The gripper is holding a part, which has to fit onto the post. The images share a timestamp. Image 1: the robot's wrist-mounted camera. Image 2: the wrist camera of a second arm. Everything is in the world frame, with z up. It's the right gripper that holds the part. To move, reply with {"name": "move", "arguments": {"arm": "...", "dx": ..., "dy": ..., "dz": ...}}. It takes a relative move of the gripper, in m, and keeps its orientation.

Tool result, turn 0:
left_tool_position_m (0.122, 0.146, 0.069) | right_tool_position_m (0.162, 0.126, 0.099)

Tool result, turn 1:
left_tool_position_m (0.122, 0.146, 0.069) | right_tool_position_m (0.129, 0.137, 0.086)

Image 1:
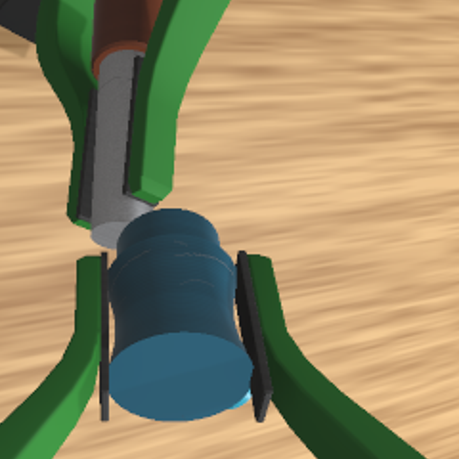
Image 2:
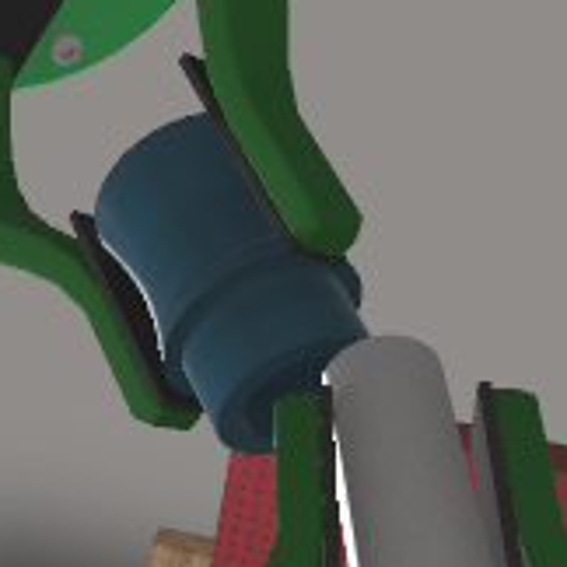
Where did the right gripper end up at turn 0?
(0.162, 0.126, 0.099)
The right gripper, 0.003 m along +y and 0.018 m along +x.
{"name": "move", "arguments": {"arm": "right", "dx": 0.018, "dy": 0.003, "dz": 0.000}}
